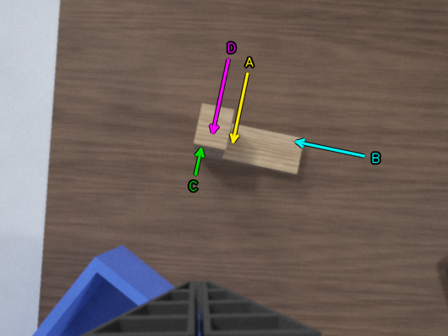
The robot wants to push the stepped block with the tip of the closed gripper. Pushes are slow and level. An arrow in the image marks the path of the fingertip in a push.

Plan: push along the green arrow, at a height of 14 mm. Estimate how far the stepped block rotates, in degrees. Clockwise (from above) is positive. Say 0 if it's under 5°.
9

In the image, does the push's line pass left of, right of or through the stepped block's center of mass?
Left of it

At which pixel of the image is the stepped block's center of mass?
(232, 140)

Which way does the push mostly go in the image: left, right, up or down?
up
